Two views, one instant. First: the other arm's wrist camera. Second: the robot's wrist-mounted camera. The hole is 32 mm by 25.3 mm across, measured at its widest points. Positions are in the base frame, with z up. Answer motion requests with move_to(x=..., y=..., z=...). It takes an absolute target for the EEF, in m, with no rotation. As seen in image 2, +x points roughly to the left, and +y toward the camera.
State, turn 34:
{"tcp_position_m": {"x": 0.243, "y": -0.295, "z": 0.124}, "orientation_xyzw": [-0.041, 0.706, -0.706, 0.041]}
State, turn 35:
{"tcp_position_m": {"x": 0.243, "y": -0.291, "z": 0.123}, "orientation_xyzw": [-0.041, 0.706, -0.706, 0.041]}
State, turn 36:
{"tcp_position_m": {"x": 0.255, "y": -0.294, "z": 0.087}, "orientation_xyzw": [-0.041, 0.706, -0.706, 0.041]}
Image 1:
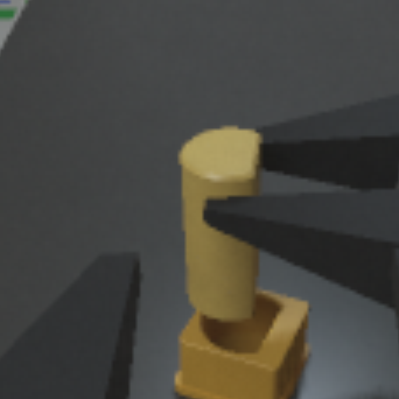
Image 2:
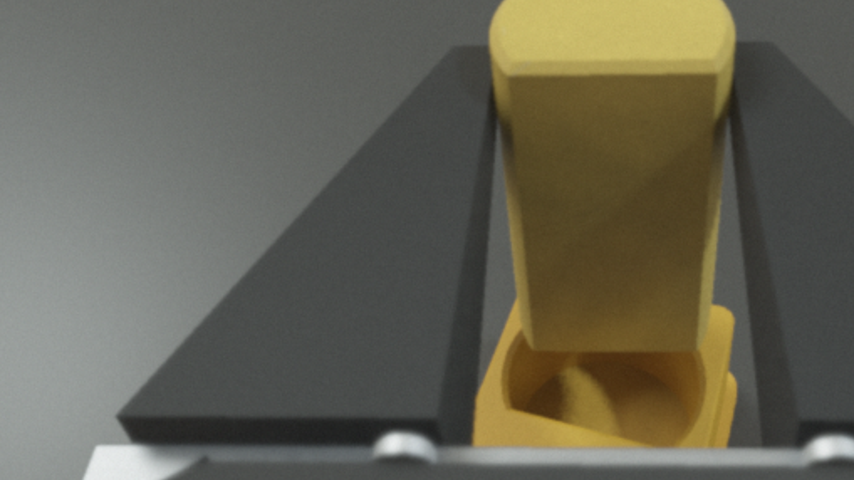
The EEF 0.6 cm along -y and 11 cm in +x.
move_to(x=0.365, y=-0.300, z=0.087)
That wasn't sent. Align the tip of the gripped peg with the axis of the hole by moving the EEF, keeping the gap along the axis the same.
move_to(x=0.256, y=-0.288, z=0.087)
